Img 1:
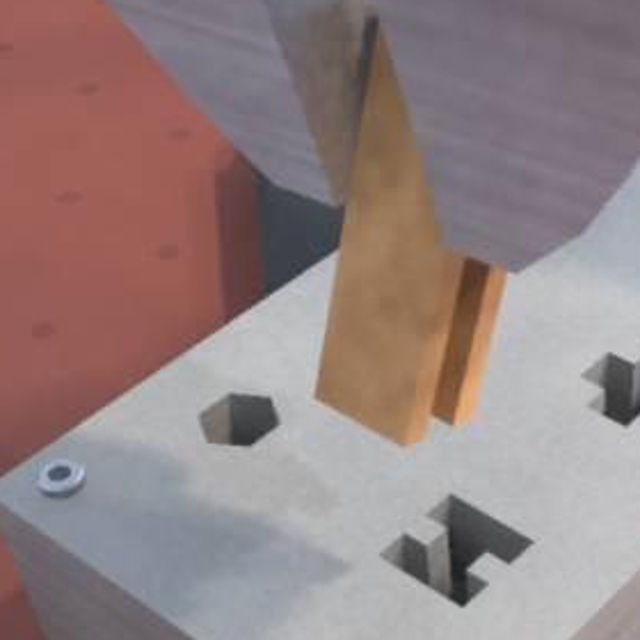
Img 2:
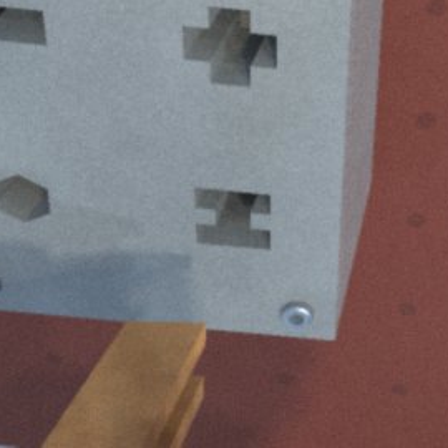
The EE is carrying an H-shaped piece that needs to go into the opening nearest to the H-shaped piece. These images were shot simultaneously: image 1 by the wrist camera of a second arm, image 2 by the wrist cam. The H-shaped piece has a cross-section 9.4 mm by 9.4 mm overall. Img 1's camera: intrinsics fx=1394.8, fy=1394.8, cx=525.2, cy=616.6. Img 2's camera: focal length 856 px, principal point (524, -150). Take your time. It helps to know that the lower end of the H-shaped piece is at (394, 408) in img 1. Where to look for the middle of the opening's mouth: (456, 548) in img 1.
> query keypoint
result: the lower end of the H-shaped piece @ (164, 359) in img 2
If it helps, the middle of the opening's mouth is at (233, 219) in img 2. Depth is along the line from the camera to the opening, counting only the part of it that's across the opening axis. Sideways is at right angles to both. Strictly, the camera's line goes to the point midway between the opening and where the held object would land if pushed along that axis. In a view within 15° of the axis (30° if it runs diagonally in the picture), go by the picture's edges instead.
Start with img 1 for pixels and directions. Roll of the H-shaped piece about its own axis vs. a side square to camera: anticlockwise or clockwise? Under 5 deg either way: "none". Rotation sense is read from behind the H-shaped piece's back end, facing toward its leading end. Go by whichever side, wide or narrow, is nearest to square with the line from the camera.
clockwise
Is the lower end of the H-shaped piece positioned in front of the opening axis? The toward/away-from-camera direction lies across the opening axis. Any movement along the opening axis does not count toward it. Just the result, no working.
yes
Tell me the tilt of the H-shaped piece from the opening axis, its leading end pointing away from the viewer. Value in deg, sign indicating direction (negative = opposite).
-14
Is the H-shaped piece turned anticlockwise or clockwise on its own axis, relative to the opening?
anticlockwise
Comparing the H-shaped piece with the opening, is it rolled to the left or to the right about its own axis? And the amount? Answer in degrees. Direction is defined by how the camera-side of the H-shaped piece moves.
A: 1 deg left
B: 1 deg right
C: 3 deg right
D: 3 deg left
C
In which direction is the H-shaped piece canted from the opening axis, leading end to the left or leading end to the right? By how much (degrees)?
16 deg left
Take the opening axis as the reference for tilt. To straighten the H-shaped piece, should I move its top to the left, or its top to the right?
Top to the left
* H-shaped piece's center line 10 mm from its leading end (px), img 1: (417, 296)
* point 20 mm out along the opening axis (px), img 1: (444, 383)
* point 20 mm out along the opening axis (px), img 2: (178, 352)
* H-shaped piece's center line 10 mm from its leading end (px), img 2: (132, 417)
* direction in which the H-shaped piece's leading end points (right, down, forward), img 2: [-0.06, -0.04, 1.00]
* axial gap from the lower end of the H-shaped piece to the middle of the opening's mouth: 18.5 mm
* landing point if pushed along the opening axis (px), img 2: (216, 237)
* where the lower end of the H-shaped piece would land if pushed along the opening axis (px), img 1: (411, 560)
